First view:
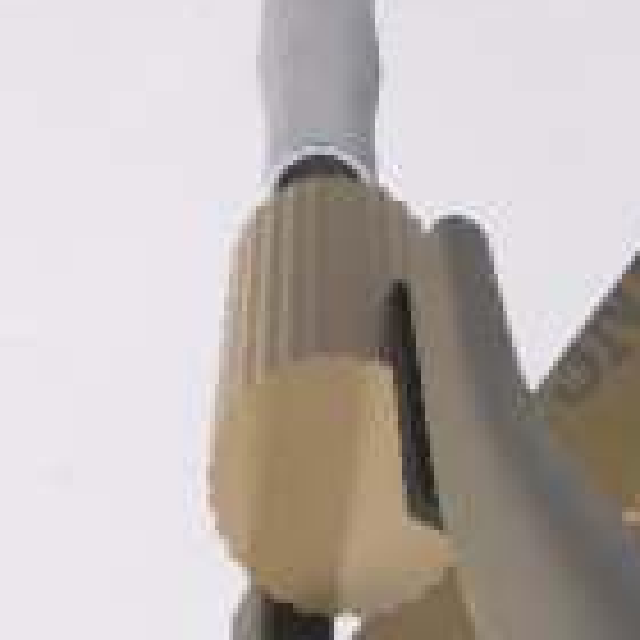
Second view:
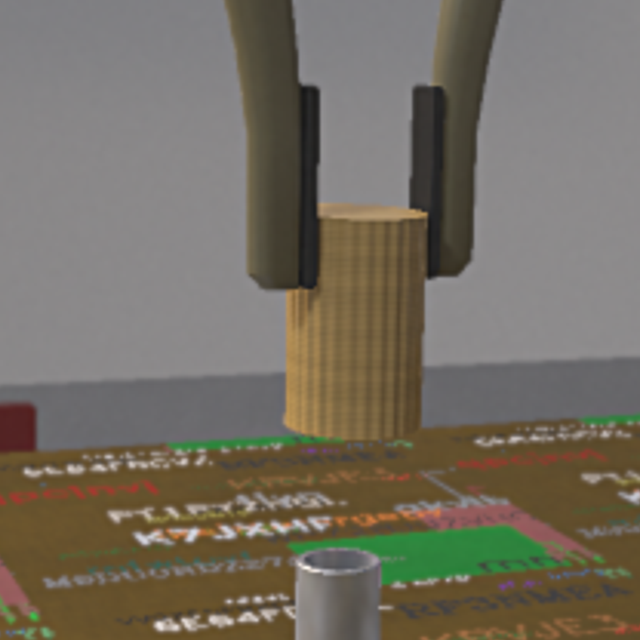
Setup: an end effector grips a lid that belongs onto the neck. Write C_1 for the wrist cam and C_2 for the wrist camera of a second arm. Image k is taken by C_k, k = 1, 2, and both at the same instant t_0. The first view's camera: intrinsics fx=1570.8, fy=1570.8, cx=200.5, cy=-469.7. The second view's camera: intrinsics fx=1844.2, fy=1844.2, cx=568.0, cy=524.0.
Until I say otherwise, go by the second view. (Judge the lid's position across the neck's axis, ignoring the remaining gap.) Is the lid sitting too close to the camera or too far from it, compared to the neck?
Too far
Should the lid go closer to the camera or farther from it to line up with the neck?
Closer
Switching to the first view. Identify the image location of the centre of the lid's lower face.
(334, 280)
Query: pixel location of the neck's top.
(321, 202)
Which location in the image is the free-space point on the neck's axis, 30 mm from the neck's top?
(324, 383)
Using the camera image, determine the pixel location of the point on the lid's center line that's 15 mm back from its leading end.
(337, 383)
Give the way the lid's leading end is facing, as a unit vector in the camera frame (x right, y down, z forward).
[0.07, -0.02, 1.00]
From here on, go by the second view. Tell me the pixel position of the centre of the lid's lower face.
(353, 424)
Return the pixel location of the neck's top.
(339, 559)
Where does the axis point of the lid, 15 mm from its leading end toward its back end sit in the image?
(355, 307)
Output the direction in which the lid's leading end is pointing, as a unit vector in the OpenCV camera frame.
[-0.05, 0.96, 0.27]
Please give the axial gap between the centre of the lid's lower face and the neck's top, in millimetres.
18
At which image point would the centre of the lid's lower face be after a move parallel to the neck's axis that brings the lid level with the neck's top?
(350, 557)
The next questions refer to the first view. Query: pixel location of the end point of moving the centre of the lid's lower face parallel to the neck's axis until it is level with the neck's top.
(330, 185)
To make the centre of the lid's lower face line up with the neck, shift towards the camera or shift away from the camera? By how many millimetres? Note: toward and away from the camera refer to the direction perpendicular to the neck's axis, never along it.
2 mm away
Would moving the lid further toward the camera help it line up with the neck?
No
